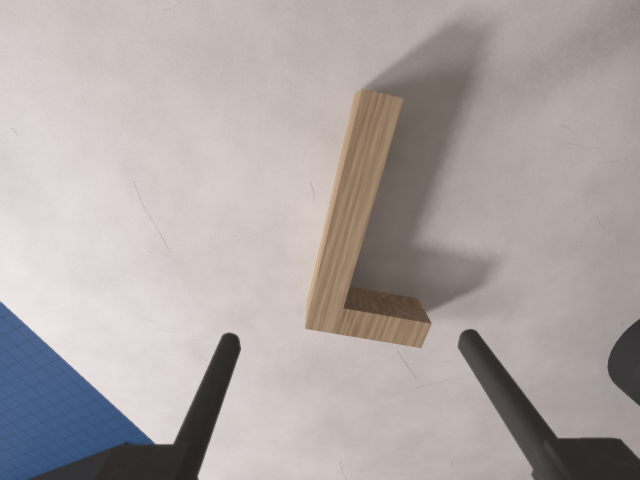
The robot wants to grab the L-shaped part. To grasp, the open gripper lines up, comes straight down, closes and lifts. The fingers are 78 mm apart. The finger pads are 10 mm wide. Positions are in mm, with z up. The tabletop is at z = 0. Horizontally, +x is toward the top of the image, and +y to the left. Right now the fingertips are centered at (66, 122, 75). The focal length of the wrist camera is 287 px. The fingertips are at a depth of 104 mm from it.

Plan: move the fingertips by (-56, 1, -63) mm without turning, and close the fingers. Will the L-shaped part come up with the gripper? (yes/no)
no
